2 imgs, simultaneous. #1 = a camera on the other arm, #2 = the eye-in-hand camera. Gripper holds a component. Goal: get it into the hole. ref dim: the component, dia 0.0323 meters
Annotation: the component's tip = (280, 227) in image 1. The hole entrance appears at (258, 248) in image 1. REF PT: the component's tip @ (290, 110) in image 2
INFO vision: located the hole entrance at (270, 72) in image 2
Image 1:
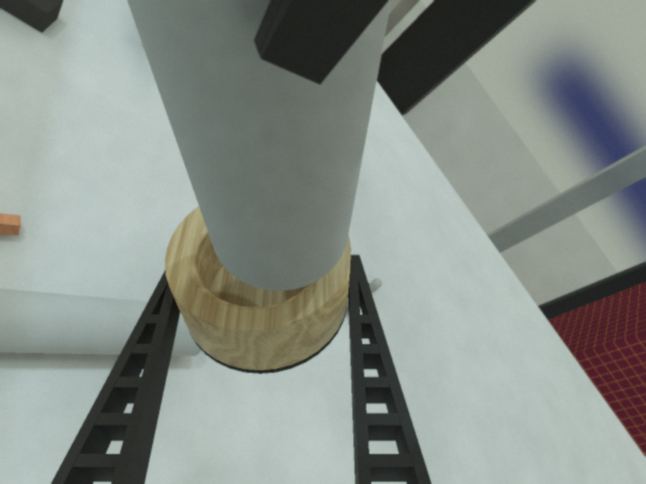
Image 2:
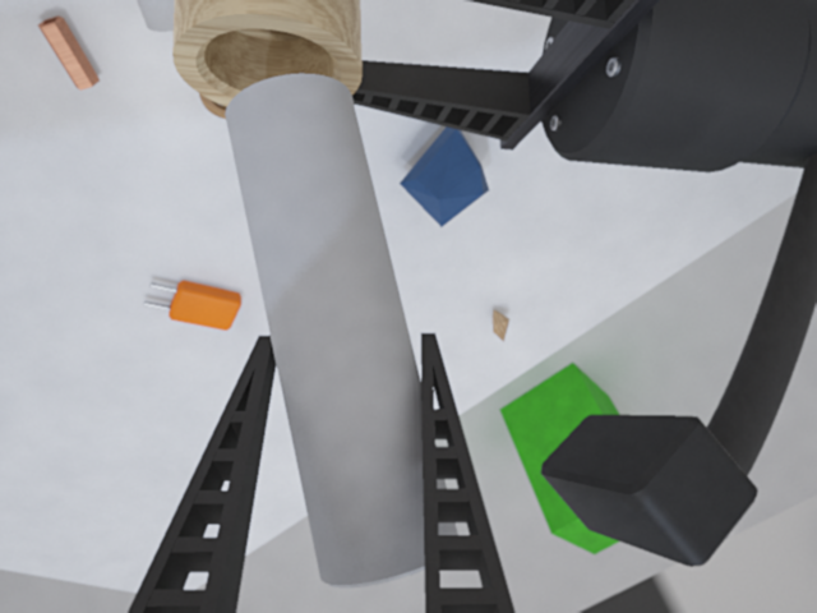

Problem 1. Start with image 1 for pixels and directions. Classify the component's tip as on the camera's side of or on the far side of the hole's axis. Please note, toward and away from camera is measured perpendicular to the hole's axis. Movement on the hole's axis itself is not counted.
camera's side
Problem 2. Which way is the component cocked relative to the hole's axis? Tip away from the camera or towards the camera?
away
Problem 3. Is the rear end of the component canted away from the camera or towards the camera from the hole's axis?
towards
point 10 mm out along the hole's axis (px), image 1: (254, 223)
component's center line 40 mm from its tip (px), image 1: (271, 103)
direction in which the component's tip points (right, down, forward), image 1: [-0.04, 0.47, 0.88]
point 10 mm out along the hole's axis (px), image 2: (270, 107)
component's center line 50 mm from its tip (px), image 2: (332, 298)
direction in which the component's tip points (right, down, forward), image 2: [-0.23, -0.96, 0.15]
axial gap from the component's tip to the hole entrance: 1.4 cm
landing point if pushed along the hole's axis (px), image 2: (290, 59)
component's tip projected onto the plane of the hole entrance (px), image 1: (284, 263)
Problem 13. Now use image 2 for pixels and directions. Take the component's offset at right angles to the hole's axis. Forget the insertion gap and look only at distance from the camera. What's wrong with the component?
Too close to the camera.
